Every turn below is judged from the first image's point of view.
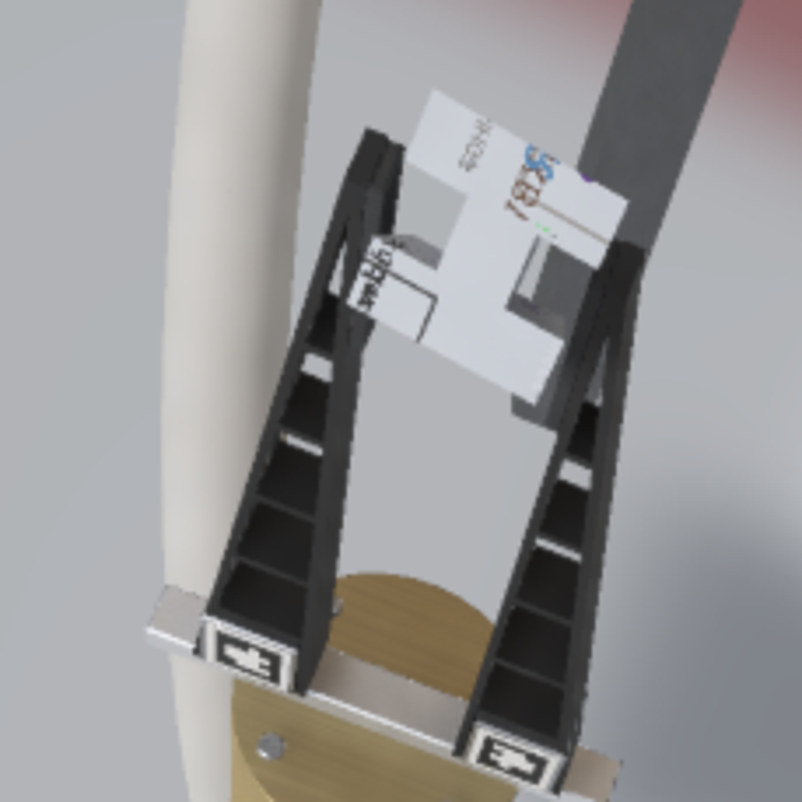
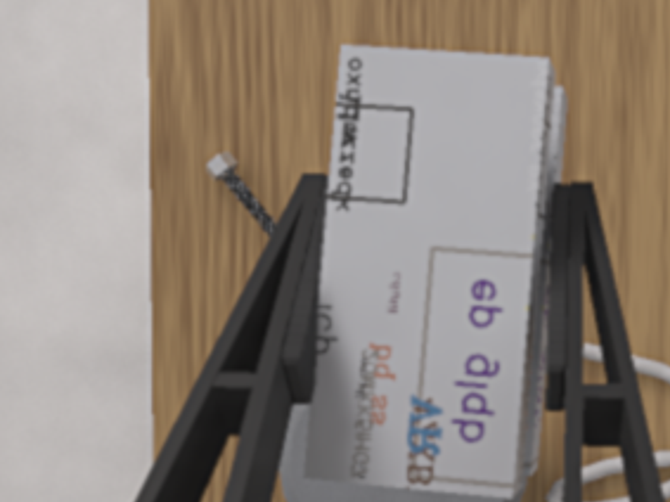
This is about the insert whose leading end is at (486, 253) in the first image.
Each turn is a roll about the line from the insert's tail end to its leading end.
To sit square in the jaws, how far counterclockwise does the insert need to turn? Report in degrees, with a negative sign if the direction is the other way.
+6
